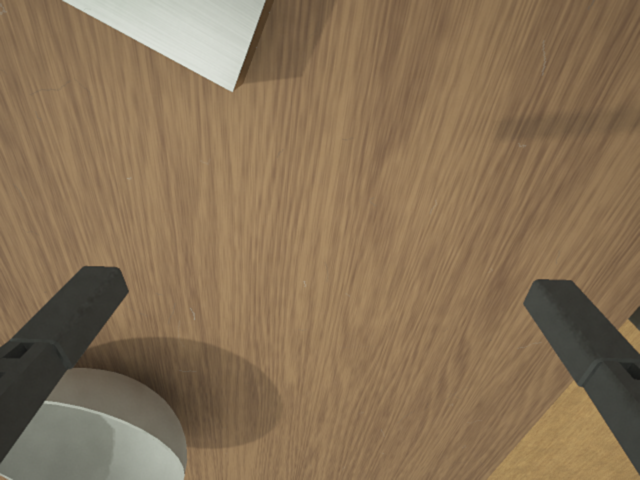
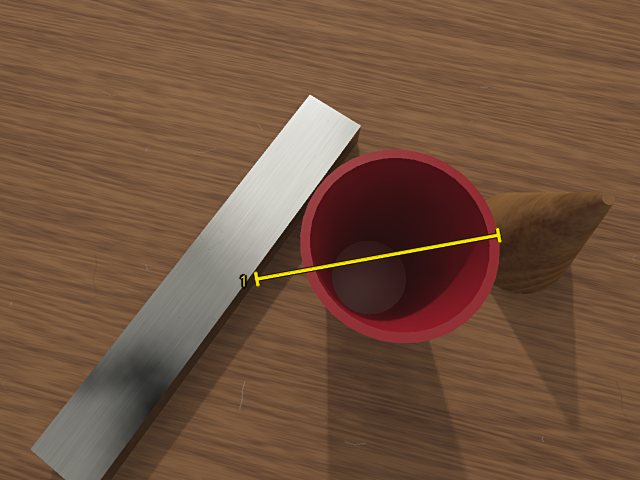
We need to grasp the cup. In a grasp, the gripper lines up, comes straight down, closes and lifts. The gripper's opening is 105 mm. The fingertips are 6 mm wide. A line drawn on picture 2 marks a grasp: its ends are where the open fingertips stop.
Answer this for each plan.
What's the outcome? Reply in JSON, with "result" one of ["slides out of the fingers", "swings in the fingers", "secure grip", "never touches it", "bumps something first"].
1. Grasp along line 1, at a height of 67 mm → {"result": "secure grip"}
